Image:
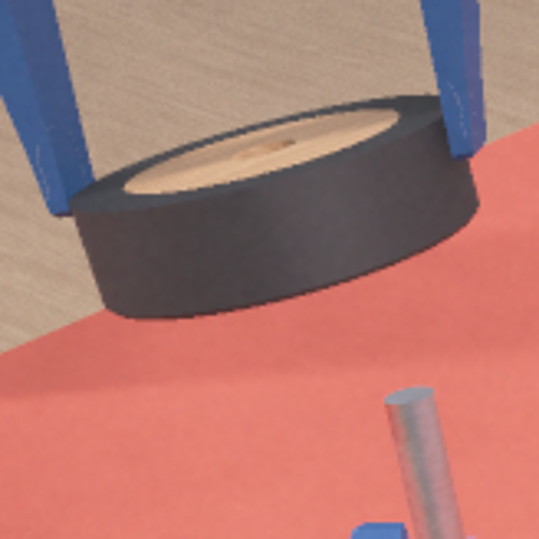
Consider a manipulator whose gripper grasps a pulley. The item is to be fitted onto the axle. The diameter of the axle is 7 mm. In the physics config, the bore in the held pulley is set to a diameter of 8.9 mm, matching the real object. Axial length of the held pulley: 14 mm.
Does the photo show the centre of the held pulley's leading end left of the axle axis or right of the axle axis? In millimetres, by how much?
Left, 10.7 mm

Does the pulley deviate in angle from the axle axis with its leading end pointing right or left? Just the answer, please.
Right

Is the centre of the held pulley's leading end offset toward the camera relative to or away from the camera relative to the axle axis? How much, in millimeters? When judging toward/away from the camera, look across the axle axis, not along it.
Away, 4.3 mm

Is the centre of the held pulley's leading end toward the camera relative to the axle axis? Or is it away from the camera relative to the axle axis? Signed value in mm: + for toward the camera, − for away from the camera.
-4.3
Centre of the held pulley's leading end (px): (294, 254)
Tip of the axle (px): (408, 395)
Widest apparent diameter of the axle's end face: 51 px
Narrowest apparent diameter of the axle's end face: 15 px
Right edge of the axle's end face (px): (433, 389)
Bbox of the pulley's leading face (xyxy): [106, 195, 480, 323]
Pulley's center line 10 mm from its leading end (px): (272, 182)
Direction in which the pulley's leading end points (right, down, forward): [0.22, 0.90, 0.39]
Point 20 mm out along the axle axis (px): (377, 254)
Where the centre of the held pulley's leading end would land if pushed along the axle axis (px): (330, 402)
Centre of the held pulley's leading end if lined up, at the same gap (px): (375, 245)
